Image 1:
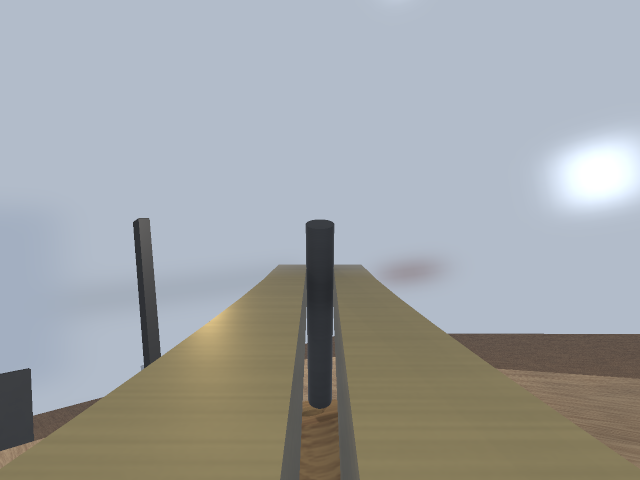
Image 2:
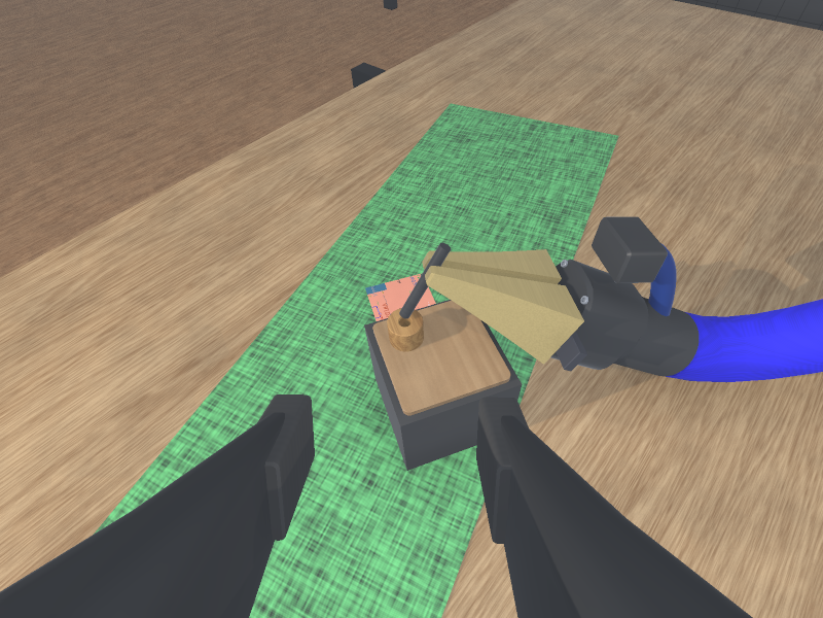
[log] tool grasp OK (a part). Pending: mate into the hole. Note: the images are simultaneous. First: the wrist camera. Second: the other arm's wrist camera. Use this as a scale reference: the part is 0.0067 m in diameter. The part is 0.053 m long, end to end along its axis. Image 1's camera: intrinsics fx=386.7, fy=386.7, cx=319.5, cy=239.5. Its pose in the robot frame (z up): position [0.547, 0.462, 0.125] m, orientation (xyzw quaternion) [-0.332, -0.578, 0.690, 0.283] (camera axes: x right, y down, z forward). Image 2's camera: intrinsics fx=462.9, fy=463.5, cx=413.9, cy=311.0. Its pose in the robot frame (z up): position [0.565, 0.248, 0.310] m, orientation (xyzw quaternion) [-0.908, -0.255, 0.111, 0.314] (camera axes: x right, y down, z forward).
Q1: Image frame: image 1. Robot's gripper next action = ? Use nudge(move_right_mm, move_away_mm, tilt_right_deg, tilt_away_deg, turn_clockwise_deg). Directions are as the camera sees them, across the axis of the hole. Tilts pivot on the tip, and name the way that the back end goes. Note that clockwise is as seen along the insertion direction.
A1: nudge(-2.8, 0.2, -5, 29, 0)
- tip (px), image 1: (320, 399)
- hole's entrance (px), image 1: (311, 411)
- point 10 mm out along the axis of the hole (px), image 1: (307, 375)
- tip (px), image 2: (404, 314)
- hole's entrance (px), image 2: (405, 321)
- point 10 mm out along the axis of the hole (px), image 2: (404, 310)
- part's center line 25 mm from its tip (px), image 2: (422, 284)
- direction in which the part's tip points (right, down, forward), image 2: [-0.42, 0.69, 0.59]
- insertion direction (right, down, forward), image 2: [0.04, 0.63, 0.78]
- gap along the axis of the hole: 2.8 mm
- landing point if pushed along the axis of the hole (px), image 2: (404, 317)
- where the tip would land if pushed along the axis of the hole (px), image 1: (321, 409)
